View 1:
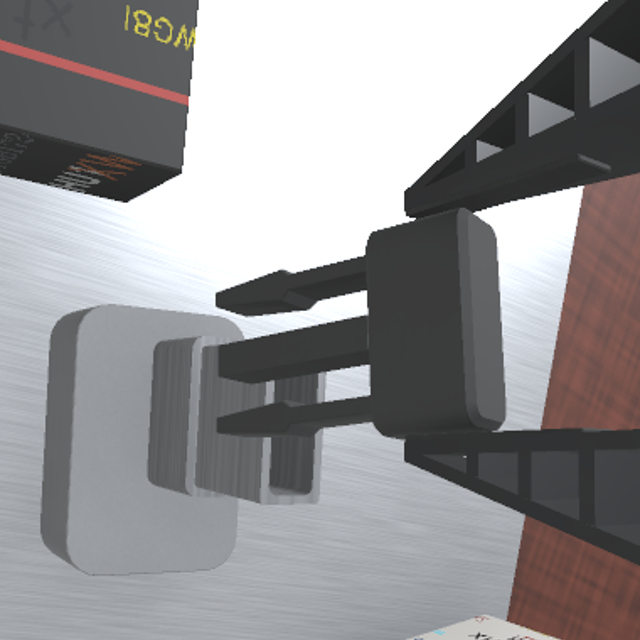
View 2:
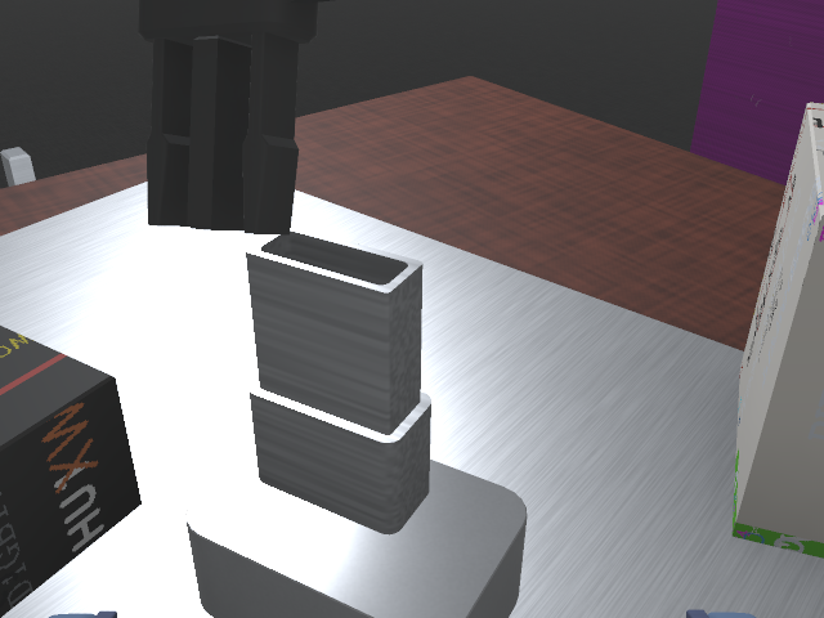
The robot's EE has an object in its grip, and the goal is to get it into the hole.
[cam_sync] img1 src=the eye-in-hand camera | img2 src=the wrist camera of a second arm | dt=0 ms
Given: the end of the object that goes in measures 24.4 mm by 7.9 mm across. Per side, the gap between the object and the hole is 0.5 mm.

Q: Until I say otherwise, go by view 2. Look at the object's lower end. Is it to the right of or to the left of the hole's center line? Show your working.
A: Leading end at (217, 229), hole at (333, 256)
Gap along the axis ≈ 10.4 mm
Pushed straight in, it lands at (225, 289)
Its miss has a component of 110.3 px left
Scale that way ≈ 6.22 px/mm
Offset = 110.3 / 6.22 = 17.7 mm
Final answer: Left
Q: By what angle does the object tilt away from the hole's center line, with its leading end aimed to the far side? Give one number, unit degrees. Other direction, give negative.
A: -25
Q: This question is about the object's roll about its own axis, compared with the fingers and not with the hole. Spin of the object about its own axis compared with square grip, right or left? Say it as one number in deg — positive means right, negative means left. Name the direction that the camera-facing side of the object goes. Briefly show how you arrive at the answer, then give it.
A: Across its leading end, its midline runs from (166, 225) to (273, 234)
Square in the fingers, that would run from (163, 225) to (276, 234)
So it's rolled about 3° left
Final answer: -3
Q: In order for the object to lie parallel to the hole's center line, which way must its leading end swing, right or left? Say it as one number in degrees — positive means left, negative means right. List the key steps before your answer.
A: Leading end at (217, 229)
30 mm back along its center line: (225, 25)
If it were straight, that would be at (192, 26)
The difference has a component of 27.5 px right
At about 7.29 px/mm, that's 27.5 / 7.29 = 3.8 mm
Its back end leans asin(3.8 / 30) = 7° that way, so its leading end points left
Final answer: -7
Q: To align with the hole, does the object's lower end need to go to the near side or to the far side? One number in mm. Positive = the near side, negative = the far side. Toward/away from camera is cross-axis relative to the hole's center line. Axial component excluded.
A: -8.1
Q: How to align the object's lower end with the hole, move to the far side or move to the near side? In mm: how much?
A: Far side, 8.1 mm
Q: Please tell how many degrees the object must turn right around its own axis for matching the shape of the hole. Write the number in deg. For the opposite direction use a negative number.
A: 3
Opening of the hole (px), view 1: (294, 423)
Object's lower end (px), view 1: (232, 365)
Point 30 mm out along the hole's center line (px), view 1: (394, 432)
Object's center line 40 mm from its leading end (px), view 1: (466, 322)
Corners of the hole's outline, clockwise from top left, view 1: (276, 349), (319, 353), (311, 495), (268, 495)
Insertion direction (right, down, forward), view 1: [-0.52, -0.04, 0.85]
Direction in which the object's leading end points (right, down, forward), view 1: [-0.82, 0.11, 0.56]
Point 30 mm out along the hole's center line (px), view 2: (325, 79)
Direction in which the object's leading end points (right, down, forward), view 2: [-0.06, 0.99, 0.11]
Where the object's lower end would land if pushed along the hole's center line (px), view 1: (206, 366)
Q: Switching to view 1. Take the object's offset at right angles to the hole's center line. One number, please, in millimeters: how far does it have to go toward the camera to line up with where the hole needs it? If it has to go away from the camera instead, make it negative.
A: -17.2 mm
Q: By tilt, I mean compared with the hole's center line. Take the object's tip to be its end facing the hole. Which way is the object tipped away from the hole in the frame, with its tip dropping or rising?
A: dropping
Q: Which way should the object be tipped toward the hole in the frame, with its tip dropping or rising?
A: rising
